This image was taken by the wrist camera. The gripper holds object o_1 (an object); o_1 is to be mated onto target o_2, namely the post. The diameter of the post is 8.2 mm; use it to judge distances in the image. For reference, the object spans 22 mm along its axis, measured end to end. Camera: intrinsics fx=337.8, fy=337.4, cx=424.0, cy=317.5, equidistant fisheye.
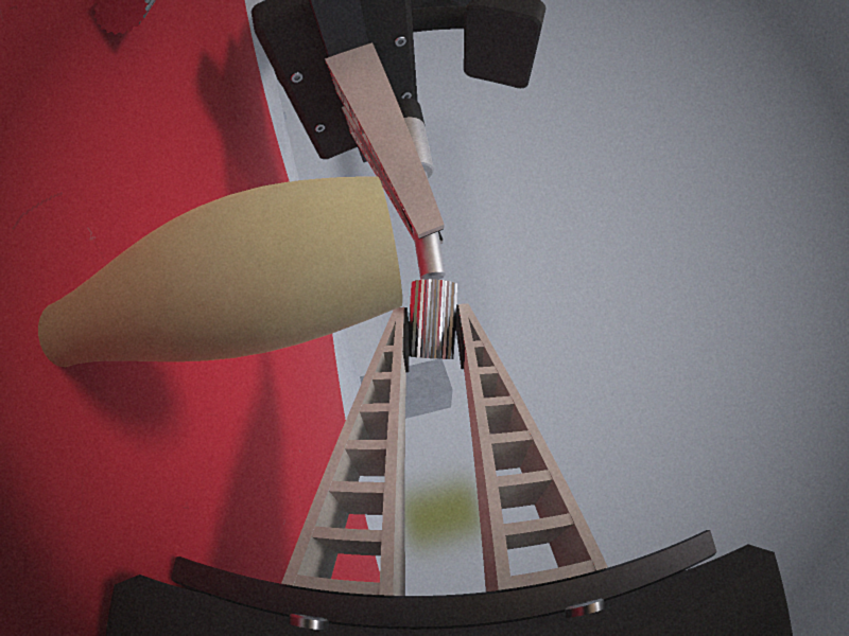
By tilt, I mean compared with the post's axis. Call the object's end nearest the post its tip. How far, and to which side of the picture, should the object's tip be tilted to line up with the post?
12° to the left
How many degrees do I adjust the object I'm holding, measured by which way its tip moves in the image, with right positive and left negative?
-12°
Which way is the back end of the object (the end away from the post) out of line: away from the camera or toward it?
Away from the camera
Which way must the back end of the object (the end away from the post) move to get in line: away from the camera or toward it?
Toward it
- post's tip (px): [433, 278]
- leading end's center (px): [434, 283]
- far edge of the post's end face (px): [433, 280]
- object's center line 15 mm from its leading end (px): [432, 332]
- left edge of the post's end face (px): [423, 280]
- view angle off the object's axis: 80°
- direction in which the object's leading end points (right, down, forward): [0.06, -1.00, 0.08]
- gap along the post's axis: 2 mm
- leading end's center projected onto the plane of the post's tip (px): [433, 276]
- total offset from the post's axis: 2 mm
